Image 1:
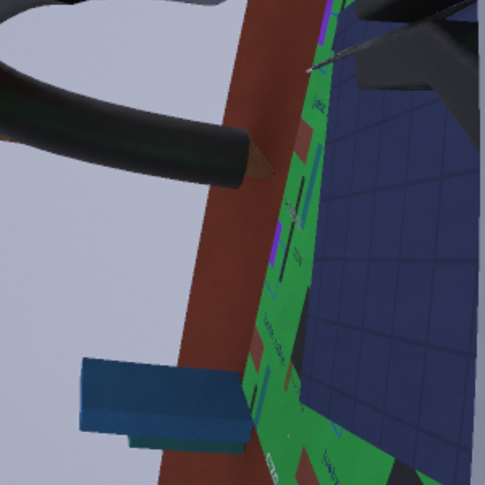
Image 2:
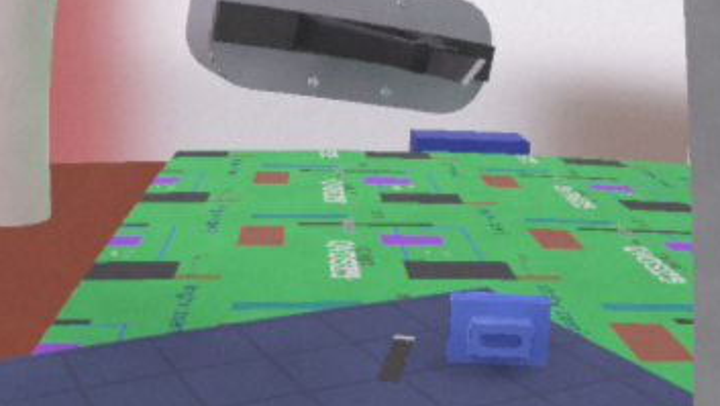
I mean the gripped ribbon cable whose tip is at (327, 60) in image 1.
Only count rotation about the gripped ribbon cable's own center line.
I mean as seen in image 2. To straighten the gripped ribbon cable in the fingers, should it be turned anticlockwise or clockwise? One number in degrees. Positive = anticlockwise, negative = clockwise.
29
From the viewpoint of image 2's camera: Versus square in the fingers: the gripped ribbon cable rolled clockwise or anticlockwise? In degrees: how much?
29° clockwise
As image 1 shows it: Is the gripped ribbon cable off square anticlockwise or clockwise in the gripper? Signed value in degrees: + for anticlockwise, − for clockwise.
29
